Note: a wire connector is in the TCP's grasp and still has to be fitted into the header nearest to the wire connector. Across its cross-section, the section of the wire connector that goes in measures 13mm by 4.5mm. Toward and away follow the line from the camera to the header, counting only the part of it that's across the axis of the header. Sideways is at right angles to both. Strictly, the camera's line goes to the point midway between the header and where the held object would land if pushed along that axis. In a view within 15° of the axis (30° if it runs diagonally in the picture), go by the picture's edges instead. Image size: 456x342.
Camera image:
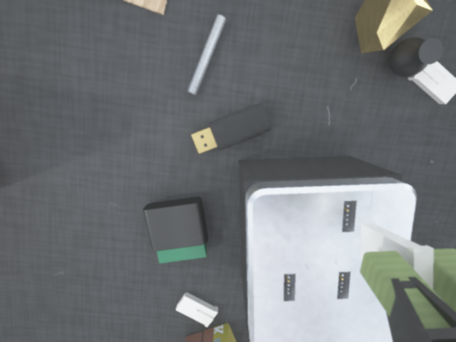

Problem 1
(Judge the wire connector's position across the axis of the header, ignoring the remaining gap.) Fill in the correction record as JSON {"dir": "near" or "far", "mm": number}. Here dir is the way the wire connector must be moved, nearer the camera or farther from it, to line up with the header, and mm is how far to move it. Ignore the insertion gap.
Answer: {"dir": "near", "mm": 4}
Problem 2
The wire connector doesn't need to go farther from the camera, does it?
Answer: No, it doesn't.
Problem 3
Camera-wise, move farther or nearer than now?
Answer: Nearer
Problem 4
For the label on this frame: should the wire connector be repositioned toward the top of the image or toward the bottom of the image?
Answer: Top
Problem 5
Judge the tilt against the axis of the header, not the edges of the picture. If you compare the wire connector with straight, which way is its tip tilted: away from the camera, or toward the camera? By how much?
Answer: Away from the camera, 6 degrees
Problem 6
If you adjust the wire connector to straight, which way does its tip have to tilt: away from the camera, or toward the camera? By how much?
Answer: Toward the camera, 6 degrees
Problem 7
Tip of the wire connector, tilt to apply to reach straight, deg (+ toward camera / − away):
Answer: 6°
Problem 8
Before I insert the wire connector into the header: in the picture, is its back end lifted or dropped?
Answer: Lifted
